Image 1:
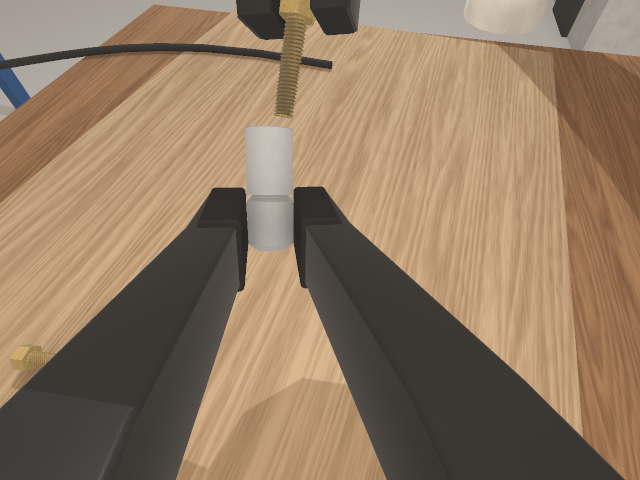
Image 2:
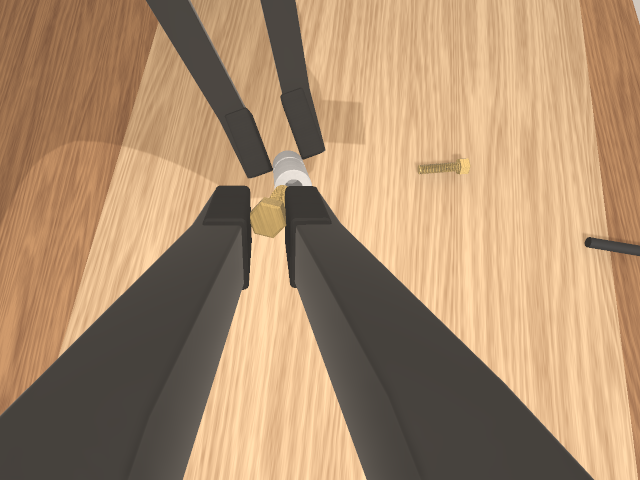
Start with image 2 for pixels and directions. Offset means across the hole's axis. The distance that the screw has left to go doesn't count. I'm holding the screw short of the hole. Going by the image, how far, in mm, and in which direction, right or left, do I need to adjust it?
4.1 mm, right
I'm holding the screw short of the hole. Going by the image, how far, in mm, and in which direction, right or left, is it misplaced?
4.1 mm, left
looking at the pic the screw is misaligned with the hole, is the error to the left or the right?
to the left
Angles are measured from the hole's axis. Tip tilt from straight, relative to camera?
5° away from the camera.
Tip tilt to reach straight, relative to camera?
5° toward the camera.
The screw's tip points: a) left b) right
b
